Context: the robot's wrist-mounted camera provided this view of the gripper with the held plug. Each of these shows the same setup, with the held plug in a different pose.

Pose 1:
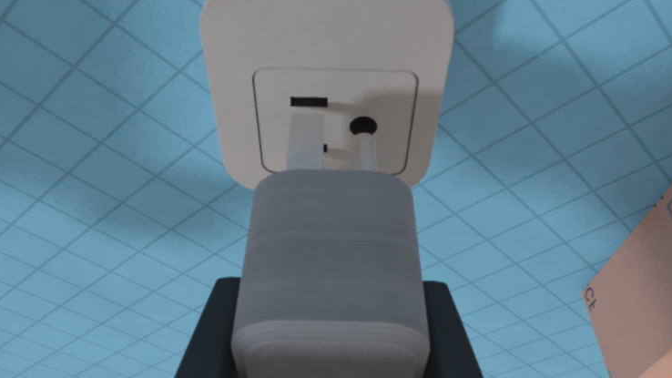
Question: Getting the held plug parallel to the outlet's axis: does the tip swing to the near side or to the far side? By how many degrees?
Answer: 0°
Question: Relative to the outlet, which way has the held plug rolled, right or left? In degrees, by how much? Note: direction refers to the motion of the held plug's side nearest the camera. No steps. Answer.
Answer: 0°
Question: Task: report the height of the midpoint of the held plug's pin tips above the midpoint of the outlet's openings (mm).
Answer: 4

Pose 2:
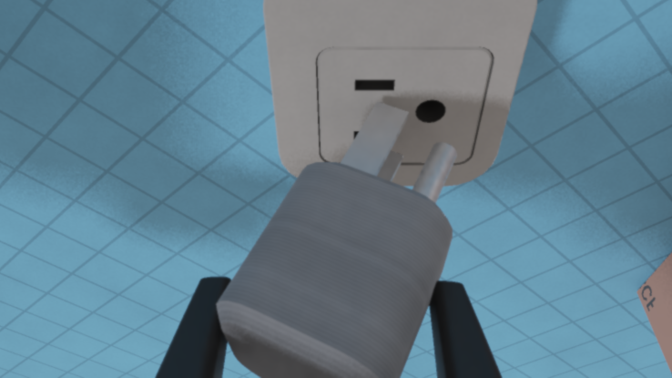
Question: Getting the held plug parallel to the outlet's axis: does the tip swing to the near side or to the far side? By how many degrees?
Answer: 3° to the far side
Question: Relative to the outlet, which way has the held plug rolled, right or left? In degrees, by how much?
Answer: 1° right
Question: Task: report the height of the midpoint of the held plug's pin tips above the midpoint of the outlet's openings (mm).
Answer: 4
